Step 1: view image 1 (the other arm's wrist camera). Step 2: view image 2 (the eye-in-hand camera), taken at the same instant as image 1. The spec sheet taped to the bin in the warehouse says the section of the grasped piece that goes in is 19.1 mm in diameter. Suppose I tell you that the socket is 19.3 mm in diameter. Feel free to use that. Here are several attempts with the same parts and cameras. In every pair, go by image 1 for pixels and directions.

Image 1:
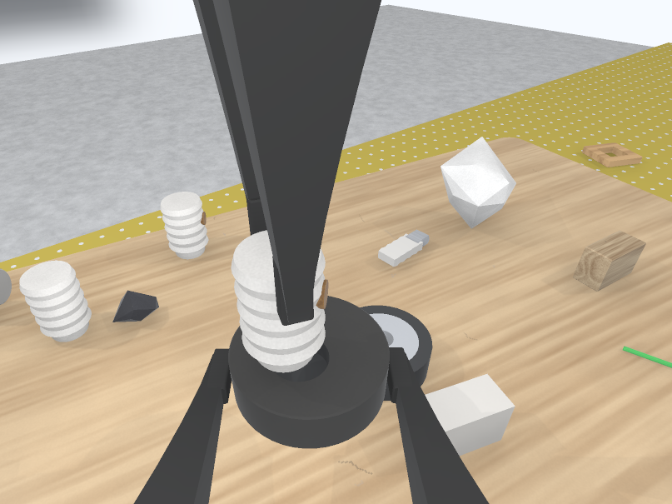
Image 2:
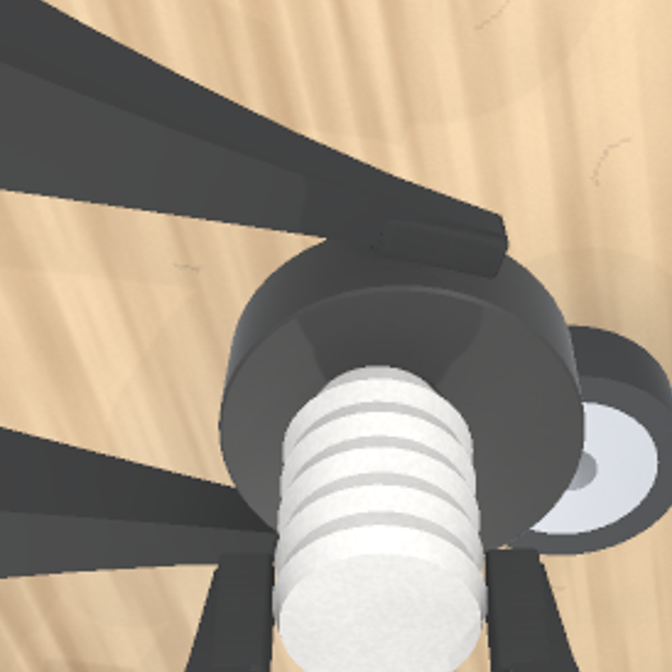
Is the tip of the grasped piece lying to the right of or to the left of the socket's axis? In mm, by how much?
left, 4.4 mm

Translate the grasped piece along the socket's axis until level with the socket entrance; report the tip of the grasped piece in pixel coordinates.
[285, 361]

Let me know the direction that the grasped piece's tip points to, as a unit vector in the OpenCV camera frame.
[0.03, 0.80, 0.60]

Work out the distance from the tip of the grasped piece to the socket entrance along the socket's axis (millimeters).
5.8 mm

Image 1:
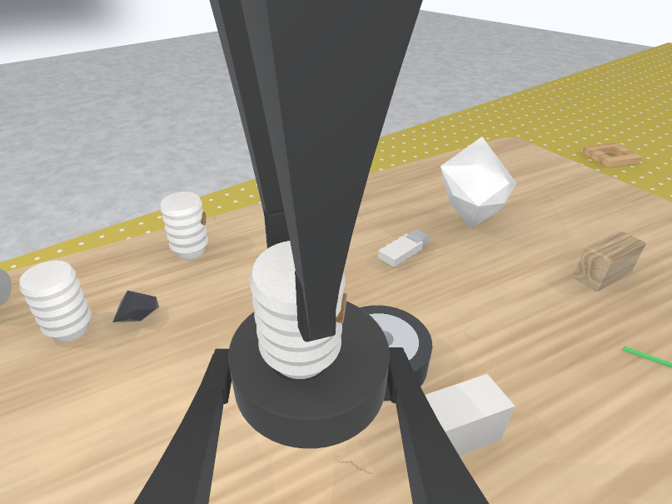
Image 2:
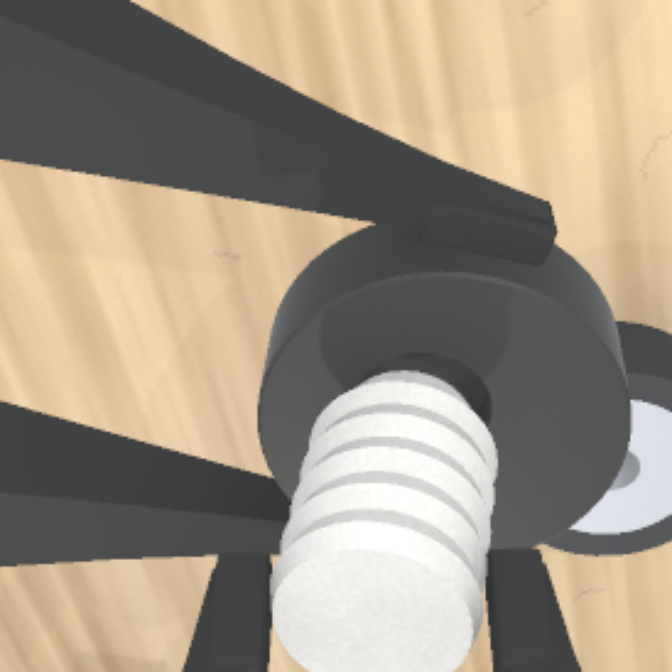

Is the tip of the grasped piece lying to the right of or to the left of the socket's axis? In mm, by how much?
right, 0.4 mm

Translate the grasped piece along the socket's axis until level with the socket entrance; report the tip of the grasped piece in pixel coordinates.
[300, 361]

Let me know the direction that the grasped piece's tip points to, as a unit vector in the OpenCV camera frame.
[0.02, 0.73, 0.69]

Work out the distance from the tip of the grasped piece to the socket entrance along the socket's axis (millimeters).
3.7 mm
